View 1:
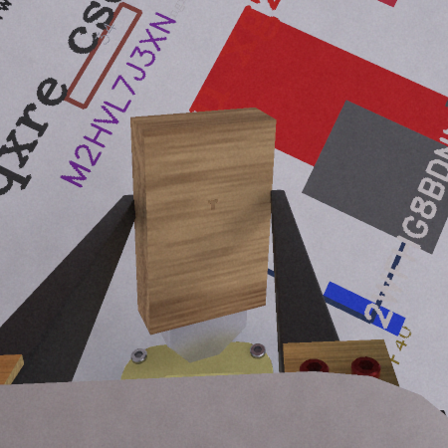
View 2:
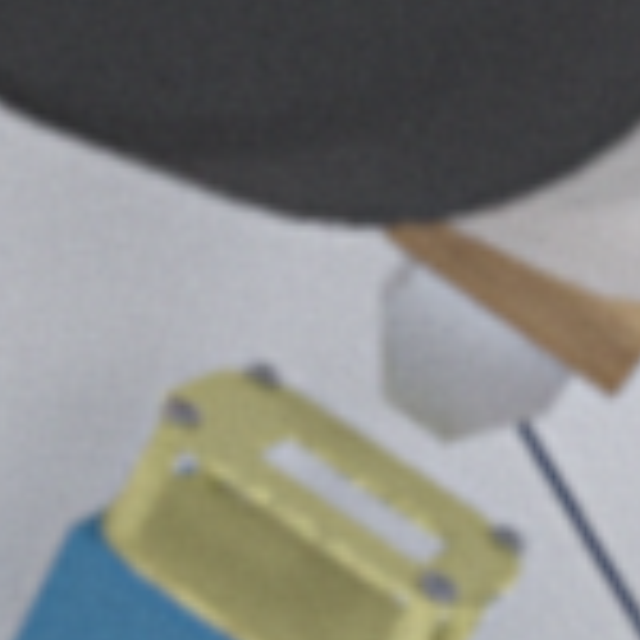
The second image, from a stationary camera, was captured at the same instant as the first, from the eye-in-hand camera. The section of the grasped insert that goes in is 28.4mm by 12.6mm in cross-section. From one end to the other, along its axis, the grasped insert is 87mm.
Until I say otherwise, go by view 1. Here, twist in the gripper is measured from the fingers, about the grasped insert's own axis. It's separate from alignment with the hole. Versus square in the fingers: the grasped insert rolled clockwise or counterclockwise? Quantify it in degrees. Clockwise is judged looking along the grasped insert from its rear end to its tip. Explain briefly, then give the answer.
Across its tip, its midline runs from [187, 358] to [217, 349]
Square in the fingers, that would run from [186, 353] to [218, 354]
So it's rolled about 26° counterclockwise
Final answer: counterclockwise, 26°

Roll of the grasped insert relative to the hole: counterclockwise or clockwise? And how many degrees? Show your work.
Across its tip, its midline runs from [187, 358] to [217, 349]
Matched to the hole, that would run from [186, 354] to [218, 354]
So it's rolled about 25° counterclockwise
Final answer: counterclockwise, 25°

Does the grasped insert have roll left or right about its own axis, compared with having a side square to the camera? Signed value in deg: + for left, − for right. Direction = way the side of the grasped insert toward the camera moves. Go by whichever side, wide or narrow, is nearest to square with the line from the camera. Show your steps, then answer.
Across its tip, its midline runs from [187, 358] to [217, 349]
Square to the camera, that would run from [186, 354] to [218, 353]
So it's rolled about 21° right
Final answer: -21

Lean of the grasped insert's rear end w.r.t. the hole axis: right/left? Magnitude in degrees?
right, 7°

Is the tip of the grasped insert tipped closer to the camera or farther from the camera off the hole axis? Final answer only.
closer

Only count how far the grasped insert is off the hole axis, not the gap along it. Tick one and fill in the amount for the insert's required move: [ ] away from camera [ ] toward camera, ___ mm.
Toward camera, 7.4 mm
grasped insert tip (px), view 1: [202, 354]
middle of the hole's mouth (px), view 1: [203, 392]
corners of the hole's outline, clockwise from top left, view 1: [164, 377], [244, 374], [243, 407], [160, 411]
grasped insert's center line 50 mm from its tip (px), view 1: [203, 227]
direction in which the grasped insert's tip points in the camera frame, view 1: [-0.06, 0.93, 0.37]
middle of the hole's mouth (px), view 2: [355, 494]
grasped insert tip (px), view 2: [411, 418]
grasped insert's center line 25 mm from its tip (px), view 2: [514, 280]
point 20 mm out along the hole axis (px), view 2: [417, 380]
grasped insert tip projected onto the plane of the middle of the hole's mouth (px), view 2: [376, 483]
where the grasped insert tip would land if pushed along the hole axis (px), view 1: [205, 373]

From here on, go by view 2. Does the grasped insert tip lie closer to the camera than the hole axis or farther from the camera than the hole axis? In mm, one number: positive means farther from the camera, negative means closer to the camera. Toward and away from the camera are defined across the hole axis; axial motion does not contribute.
7.3

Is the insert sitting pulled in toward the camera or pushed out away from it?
Pushed out away from the camera, 7.3 mm.
